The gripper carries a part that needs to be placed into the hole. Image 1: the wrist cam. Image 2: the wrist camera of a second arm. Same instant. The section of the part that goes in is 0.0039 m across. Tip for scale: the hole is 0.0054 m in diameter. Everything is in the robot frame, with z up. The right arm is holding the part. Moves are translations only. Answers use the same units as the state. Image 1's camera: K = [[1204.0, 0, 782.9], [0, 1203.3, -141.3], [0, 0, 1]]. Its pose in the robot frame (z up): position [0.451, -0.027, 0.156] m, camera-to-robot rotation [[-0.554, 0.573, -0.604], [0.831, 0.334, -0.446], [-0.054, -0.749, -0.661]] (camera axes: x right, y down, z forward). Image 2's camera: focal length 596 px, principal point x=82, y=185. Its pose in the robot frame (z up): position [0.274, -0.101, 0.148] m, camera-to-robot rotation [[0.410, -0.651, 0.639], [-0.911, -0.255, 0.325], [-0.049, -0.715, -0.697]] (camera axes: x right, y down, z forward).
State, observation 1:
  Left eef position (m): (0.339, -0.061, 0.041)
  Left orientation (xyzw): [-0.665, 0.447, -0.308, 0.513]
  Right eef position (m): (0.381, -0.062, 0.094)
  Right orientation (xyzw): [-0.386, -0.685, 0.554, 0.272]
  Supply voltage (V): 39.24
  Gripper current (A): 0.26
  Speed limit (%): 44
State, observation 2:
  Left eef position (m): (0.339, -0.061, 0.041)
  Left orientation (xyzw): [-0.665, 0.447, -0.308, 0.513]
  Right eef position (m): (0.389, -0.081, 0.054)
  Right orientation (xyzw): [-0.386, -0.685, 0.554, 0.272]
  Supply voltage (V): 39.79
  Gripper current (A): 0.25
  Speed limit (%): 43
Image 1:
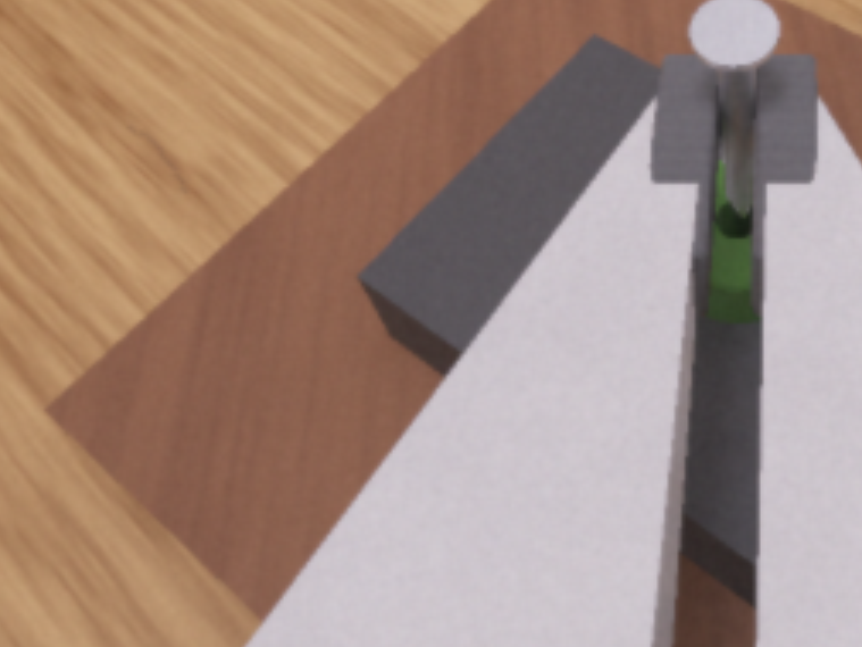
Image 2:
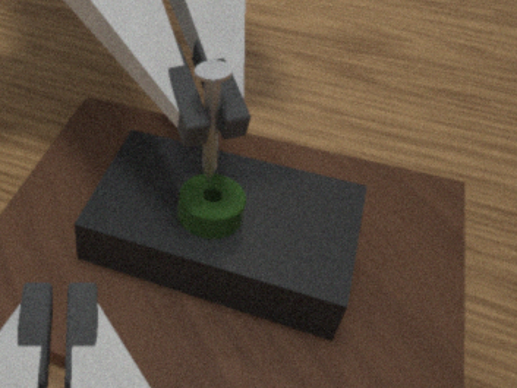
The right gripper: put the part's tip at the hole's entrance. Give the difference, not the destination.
(-0.001, -0.002, -0.003)
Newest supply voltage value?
39.79 V
